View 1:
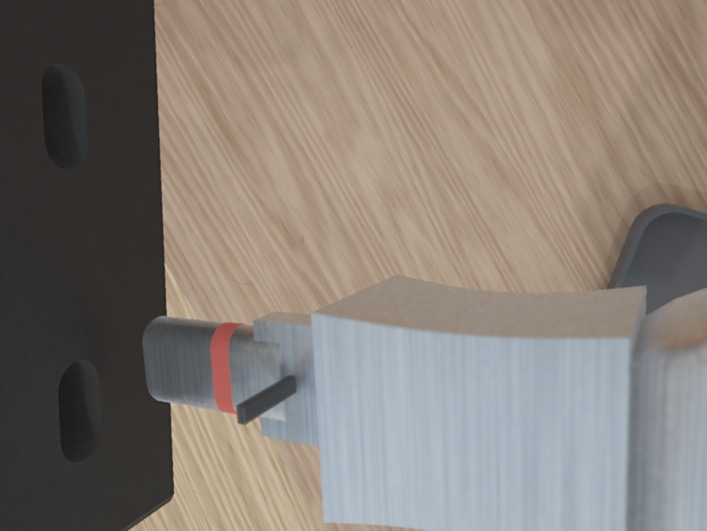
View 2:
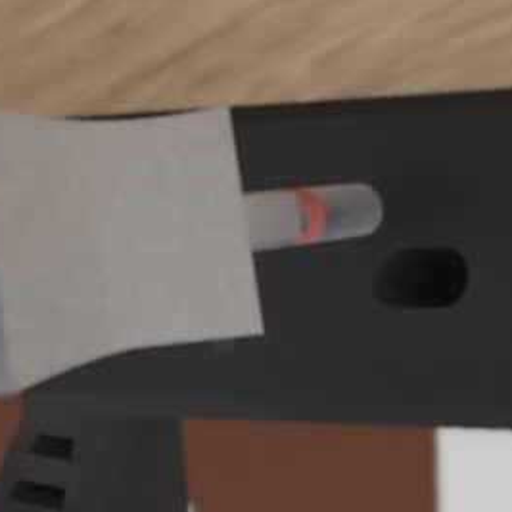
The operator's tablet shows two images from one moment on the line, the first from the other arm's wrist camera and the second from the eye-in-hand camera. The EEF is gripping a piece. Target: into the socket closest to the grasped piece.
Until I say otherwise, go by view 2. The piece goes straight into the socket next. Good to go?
Not yet. Swing the piece's rear end 8 degrees up in the image and 2 degrees away from the camera, pivoting on its tip. Turn it 6 degrees clockwise, as seen from its rear end. Move the piece 5 mm down in the image and 5 mm toward the camera. Then guide it straight in.

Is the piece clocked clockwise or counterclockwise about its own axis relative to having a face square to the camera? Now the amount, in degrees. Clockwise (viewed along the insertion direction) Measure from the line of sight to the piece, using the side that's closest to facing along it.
Counterclockwise, 1 degree

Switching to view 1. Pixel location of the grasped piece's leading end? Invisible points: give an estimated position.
(159, 358)

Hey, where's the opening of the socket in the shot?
(80, 411)

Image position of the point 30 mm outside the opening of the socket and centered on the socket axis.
(357, 438)

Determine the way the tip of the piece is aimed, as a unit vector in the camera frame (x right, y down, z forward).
[-0.89, -0.03, 0.46]

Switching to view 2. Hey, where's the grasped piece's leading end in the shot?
(340, 212)

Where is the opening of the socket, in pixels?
(418, 276)

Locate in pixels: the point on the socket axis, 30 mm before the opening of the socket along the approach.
(193, 259)

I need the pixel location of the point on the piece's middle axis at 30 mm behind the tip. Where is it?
(93, 240)

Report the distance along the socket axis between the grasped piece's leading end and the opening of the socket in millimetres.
6 mm

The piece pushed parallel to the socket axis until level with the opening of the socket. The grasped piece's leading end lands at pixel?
(376, 217)

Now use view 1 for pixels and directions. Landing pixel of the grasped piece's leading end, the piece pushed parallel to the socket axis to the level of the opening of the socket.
(115, 355)
